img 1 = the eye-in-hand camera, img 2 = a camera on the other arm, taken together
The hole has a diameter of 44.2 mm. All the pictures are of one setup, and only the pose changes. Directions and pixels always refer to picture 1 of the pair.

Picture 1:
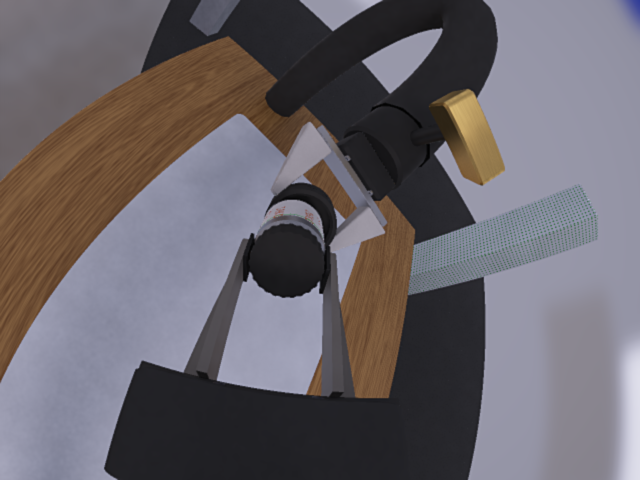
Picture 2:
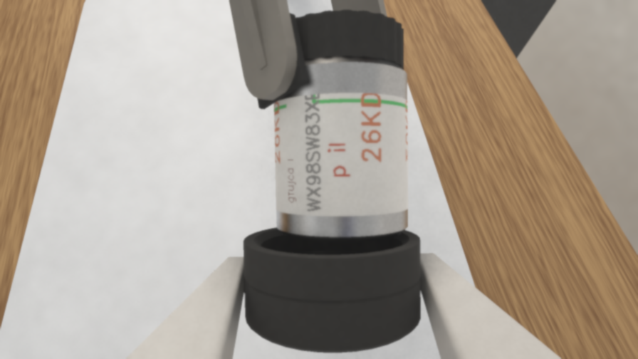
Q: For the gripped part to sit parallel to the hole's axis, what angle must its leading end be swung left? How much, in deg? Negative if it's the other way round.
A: 0
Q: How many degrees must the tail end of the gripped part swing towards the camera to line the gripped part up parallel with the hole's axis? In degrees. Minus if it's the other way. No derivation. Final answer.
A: 0
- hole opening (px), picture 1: (300, 225)
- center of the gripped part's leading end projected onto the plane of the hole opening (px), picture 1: (293, 224)
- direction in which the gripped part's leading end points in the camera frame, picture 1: [-0.03, -0.40, 0.92]

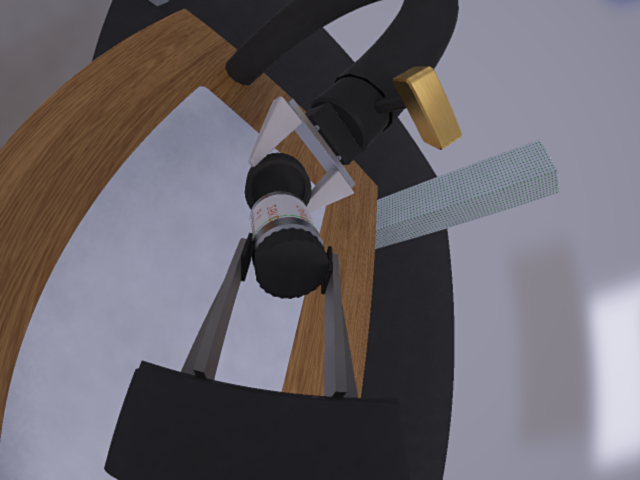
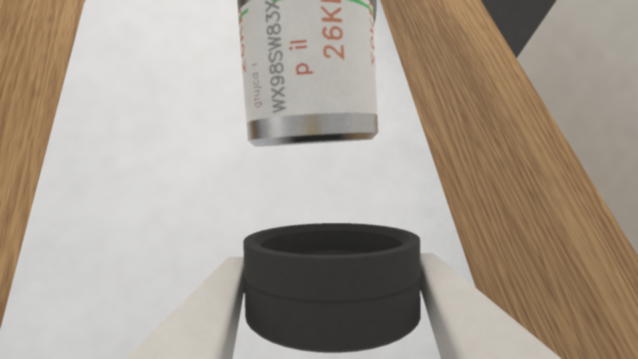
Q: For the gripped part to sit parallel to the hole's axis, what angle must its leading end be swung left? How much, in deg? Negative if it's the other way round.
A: -3
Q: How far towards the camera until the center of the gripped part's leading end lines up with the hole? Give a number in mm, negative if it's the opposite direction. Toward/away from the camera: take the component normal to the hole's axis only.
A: 7.5
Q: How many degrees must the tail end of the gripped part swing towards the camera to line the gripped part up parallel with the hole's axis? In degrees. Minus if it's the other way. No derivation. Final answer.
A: 1
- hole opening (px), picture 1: (278, 192)
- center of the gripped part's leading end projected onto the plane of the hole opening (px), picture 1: (276, 201)
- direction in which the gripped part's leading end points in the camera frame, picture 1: [-0.25, -0.53, 0.81]

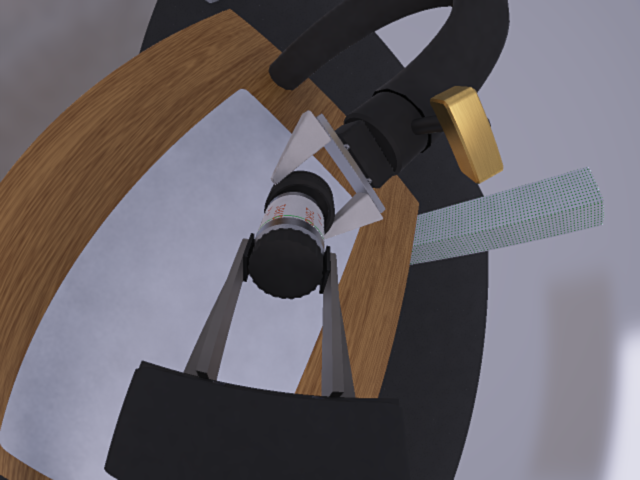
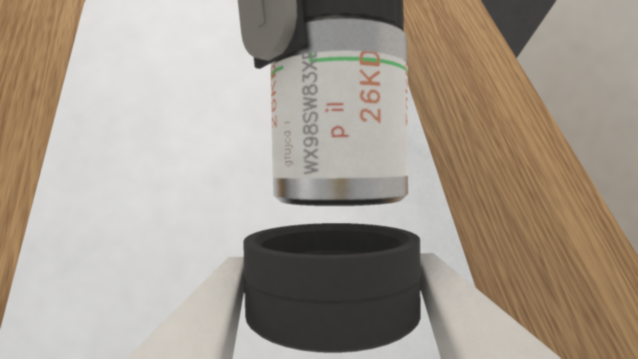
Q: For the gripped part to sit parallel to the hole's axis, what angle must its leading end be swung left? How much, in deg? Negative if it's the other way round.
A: 0
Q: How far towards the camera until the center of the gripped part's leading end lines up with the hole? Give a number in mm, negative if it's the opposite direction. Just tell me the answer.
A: -1.3
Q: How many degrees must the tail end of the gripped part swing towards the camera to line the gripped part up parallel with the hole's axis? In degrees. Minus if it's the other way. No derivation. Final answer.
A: 0
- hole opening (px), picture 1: (299, 213)
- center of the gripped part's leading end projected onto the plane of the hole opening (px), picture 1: (295, 211)
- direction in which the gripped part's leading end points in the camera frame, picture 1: [0.00, -0.52, 0.85]

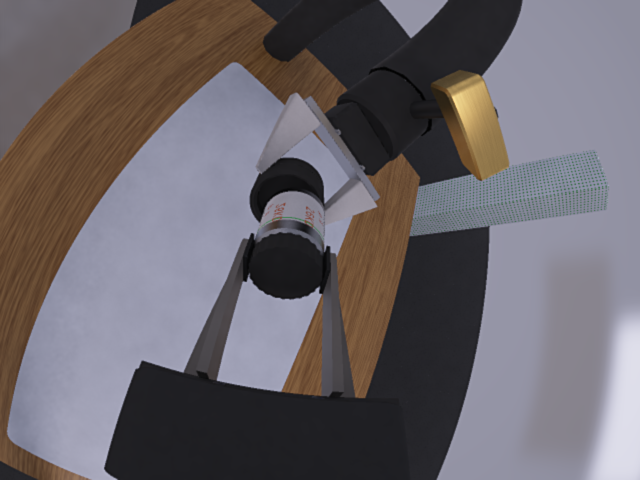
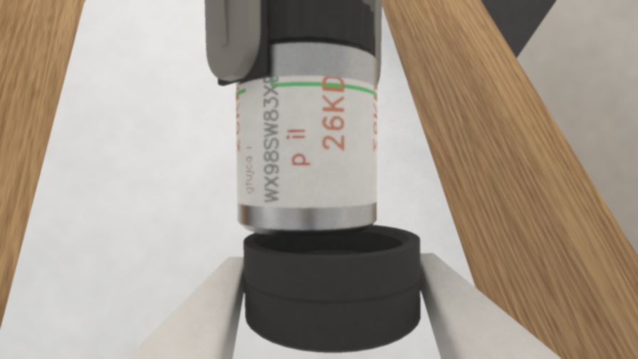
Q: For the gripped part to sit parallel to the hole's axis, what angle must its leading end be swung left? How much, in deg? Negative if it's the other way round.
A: 1
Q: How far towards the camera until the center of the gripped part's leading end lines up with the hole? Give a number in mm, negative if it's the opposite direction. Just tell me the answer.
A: 3.1
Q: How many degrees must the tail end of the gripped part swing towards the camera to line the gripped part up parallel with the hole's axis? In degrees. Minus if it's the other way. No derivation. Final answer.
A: 0
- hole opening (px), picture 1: (286, 204)
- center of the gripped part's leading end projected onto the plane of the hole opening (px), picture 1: (295, 209)
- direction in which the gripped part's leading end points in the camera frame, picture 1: [0.02, -0.62, 0.79]
